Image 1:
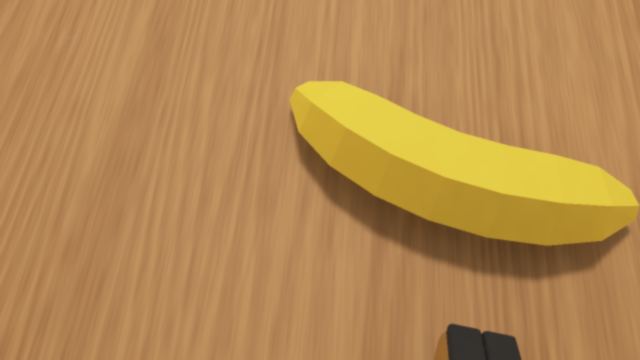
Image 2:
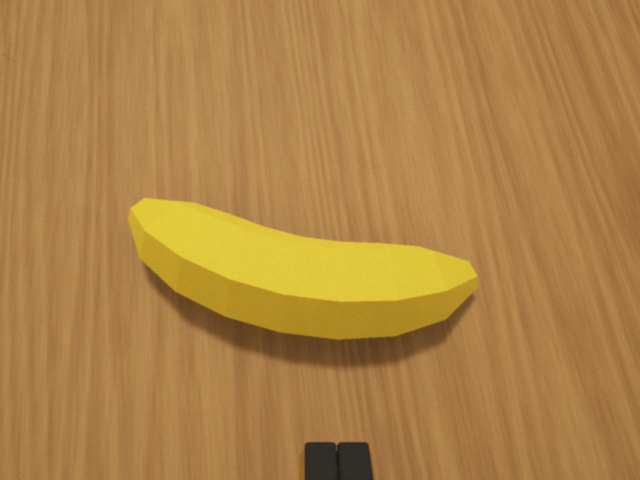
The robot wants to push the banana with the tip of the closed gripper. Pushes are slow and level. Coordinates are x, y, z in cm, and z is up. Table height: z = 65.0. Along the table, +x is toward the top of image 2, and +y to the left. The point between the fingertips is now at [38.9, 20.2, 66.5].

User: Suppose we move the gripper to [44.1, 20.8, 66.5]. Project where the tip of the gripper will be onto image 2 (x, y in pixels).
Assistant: [317, 287]

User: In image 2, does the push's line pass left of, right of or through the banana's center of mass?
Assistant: Right of it

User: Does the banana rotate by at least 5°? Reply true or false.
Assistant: true

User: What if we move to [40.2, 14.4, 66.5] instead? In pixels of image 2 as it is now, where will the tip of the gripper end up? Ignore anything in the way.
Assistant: [536, 419]

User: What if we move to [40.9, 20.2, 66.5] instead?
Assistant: [334, 395]

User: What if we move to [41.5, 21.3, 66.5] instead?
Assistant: [300, 373]
